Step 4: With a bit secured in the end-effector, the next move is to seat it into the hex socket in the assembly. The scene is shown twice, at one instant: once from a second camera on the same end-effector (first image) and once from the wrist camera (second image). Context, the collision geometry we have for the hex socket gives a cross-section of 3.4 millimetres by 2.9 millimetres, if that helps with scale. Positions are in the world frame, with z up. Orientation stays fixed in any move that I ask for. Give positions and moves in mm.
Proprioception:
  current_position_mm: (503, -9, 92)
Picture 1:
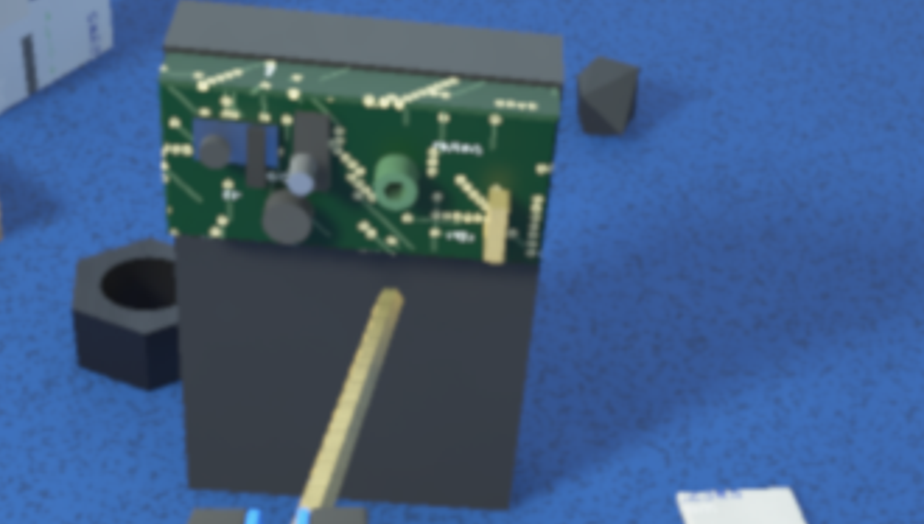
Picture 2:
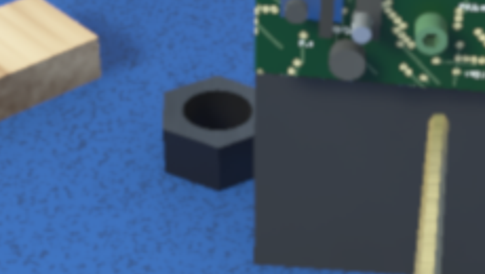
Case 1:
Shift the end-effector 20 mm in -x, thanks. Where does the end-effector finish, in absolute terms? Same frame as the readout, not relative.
(483, -9, 92)
